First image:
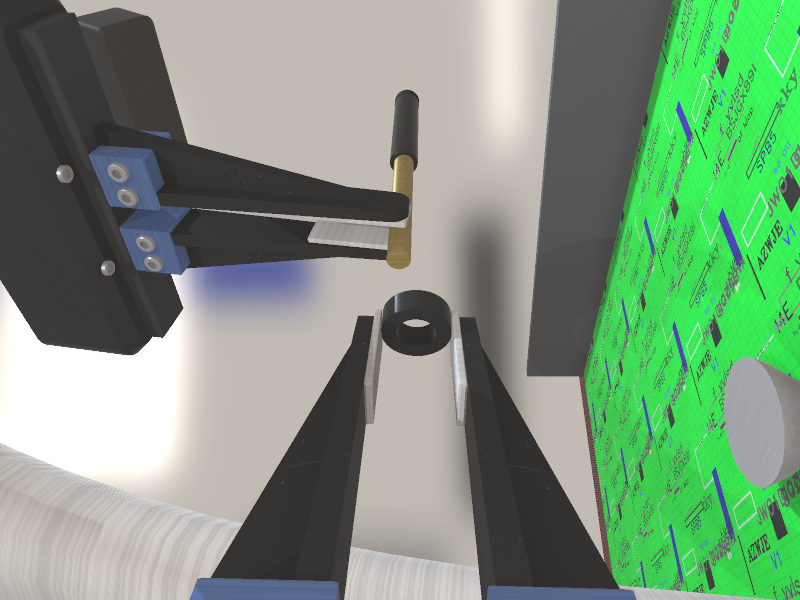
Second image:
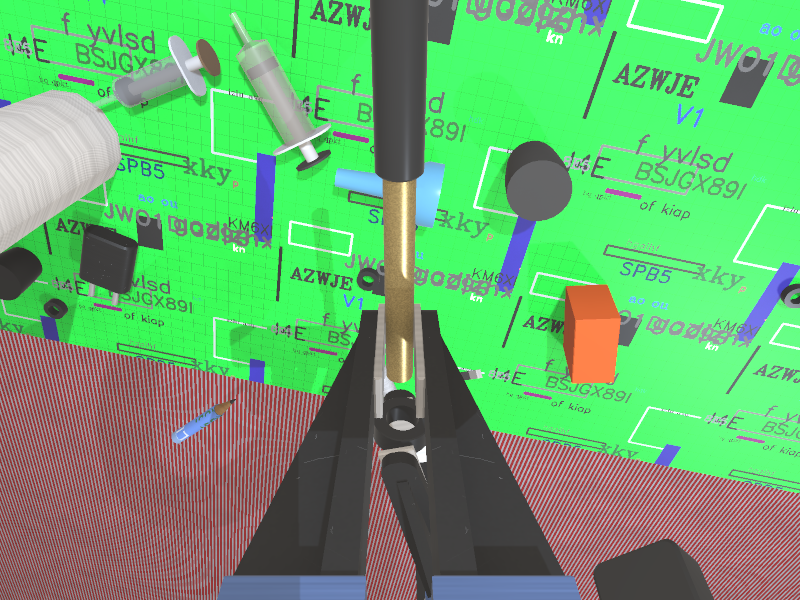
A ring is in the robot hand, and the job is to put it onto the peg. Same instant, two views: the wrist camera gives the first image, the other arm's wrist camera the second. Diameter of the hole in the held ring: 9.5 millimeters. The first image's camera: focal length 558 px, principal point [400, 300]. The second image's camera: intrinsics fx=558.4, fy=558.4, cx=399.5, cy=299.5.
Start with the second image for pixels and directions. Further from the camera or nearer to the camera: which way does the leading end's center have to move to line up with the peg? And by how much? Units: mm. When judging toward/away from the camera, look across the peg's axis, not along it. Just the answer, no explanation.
5 mm nearer
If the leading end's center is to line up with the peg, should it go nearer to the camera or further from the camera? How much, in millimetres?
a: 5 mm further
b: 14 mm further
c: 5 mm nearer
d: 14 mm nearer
c
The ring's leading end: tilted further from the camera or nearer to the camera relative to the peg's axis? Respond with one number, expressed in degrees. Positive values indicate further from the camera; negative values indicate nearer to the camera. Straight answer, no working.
1
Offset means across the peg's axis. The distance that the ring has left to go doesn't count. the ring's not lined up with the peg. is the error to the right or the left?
to the right
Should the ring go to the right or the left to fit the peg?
It should go to the left.
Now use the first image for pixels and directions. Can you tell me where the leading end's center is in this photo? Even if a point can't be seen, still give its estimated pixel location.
[416, 313]
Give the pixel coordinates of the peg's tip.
[398, 259]
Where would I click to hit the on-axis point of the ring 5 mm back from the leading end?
[416, 328]
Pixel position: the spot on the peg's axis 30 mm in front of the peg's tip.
[394, 337]
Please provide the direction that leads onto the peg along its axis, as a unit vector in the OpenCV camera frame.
[0.03, -0.67, 0.74]
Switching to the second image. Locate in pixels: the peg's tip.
[399, 373]
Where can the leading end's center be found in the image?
[402, 417]
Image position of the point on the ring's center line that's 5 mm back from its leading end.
[401, 429]
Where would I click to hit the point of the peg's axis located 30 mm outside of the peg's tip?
[399, 448]
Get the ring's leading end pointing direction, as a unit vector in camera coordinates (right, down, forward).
[0.04, -0.81, -0.59]
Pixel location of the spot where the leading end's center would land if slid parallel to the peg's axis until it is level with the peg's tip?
[402, 359]
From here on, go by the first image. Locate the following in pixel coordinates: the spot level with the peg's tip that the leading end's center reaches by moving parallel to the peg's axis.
[417, 257]
